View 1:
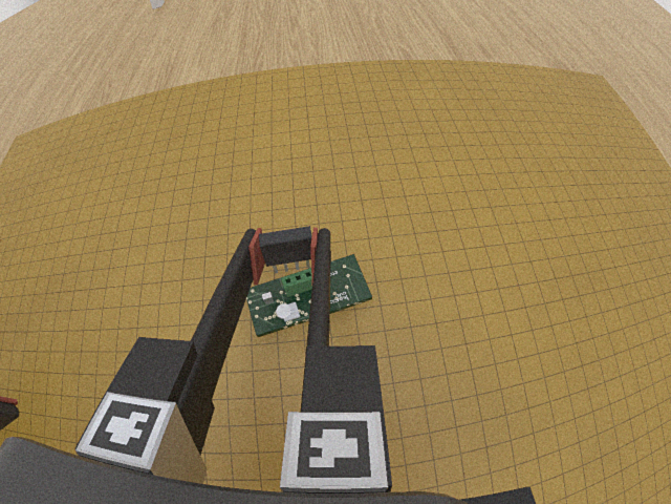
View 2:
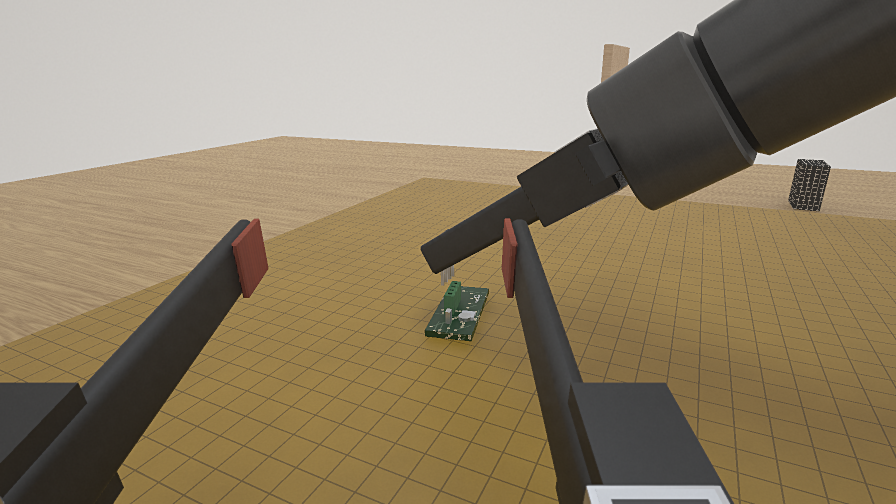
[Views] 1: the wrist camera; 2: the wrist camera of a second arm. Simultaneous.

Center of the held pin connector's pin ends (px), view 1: (292, 269)
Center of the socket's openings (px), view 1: (303, 275)
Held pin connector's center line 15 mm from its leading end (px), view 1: (288, 252)
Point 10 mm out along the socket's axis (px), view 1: (300, 266)
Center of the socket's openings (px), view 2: (452, 287)
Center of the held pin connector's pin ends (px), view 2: (448, 280)
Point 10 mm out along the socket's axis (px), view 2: (452, 272)
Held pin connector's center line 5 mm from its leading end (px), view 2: (447, 272)
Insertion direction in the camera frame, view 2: [0.01, 0.94, 0.35]
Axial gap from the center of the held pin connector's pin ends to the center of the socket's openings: 6.4 mm
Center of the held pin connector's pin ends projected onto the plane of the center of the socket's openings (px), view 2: (448, 290)
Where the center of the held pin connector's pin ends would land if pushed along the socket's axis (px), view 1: (293, 275)

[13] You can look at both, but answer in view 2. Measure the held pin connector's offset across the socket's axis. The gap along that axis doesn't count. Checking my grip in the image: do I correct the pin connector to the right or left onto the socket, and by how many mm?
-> Right, 2.7 mm

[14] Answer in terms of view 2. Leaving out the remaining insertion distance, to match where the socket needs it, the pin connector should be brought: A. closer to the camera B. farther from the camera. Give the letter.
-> B

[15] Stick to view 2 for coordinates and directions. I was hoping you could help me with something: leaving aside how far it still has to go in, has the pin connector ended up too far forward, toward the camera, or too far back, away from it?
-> forward

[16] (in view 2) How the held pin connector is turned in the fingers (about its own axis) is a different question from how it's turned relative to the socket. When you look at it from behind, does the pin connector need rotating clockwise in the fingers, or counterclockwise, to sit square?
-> clockwise

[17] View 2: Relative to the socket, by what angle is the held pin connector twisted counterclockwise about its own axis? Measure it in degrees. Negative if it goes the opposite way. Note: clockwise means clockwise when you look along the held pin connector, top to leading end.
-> -9

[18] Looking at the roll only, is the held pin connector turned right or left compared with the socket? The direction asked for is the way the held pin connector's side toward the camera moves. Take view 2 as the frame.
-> Left

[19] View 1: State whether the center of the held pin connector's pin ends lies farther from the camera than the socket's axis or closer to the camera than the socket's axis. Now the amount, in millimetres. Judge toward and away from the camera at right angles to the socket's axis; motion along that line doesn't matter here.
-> 1.6 mm farther

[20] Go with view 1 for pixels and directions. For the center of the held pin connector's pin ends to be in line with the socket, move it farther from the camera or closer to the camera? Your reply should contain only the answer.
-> Closer

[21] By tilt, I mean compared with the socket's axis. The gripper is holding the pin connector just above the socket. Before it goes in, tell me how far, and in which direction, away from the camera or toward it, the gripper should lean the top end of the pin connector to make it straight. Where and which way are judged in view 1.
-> 2 degrees, toward the camera

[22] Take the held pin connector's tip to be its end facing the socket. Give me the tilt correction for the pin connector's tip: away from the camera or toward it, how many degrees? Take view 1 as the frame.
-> Away from the camera, 2°
